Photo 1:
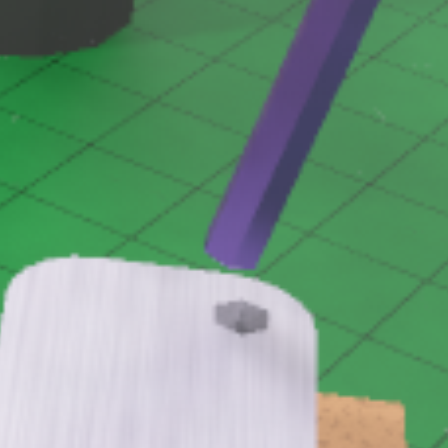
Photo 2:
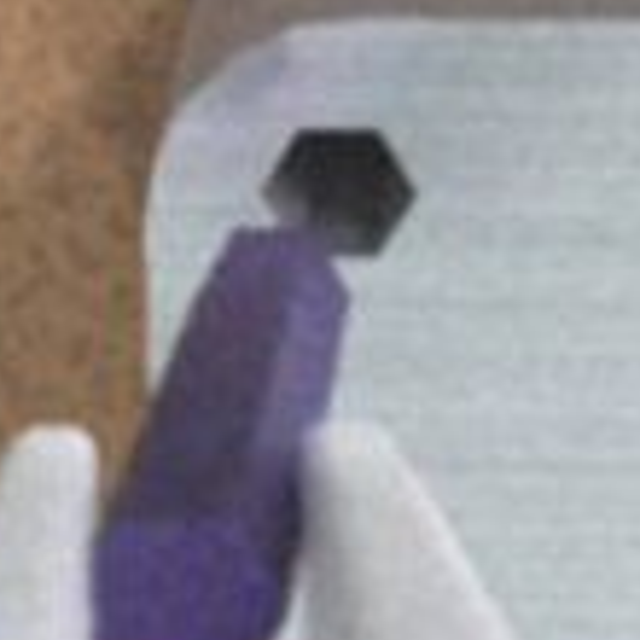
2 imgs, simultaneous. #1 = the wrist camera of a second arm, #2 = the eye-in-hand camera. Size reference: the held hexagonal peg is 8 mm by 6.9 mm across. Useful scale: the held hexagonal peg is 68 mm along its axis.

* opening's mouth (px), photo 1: (241, 316)
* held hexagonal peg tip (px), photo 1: (229, 253)
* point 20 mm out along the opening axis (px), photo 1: (264, 181)
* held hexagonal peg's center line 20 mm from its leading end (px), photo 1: (288, 124)
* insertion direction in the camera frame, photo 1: [-0.08, 0.83, 0.55]
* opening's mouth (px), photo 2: (338, 193)
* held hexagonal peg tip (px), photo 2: (273, 294)
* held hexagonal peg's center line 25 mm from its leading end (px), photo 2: (245, 386)
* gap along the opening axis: 0.0073 m
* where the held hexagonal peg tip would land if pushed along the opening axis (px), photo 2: (282, 239)
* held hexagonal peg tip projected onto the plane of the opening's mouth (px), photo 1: (221, 302)
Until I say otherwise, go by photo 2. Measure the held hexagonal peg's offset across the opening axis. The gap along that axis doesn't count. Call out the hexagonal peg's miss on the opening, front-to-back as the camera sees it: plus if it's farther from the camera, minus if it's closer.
+3.0 mm
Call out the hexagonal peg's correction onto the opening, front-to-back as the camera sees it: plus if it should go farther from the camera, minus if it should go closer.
-3.0 mm
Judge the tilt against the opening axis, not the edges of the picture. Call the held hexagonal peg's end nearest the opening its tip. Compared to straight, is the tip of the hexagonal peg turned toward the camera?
No
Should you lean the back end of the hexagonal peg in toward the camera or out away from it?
away
